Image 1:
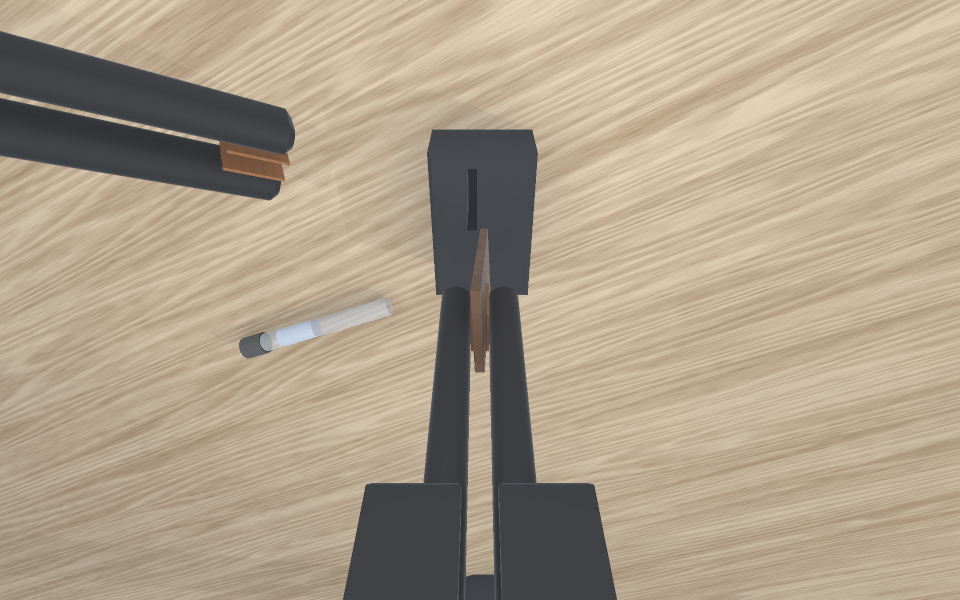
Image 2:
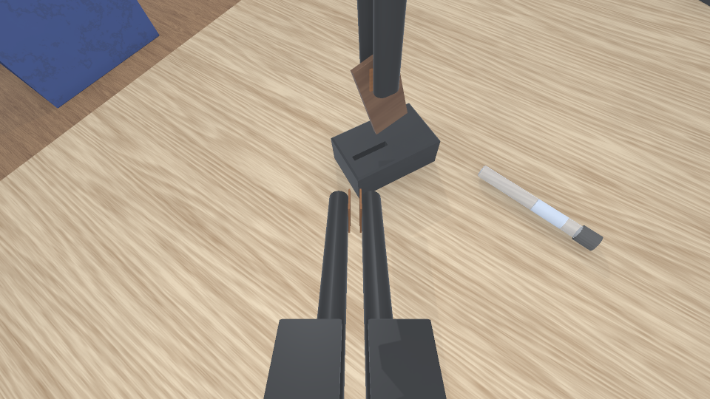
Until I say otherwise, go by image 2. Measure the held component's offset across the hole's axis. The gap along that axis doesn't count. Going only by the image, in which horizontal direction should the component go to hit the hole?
Leftward
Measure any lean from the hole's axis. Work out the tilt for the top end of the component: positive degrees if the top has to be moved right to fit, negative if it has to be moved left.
+11°
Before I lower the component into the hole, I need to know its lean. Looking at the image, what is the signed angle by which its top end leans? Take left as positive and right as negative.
11°
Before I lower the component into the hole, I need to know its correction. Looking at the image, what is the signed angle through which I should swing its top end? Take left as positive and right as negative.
-11°
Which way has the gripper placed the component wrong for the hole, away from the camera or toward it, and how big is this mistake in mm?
Away from the camera, 15.2 mm.
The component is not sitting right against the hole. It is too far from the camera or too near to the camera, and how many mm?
Too far from the camera, by 15.2 mm.
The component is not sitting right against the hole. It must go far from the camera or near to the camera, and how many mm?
Near to the camera, by 15.2 mm.
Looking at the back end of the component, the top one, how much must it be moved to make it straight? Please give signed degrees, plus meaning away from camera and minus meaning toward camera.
+10°
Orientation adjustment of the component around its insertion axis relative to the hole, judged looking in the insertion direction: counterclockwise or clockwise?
clockwise
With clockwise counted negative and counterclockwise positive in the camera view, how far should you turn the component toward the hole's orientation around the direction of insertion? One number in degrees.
-3°
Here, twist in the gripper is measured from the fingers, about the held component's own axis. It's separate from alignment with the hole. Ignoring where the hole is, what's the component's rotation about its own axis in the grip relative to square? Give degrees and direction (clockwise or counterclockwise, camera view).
3° counterclockwise
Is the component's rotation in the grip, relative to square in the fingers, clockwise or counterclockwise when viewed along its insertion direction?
Counterclockwise
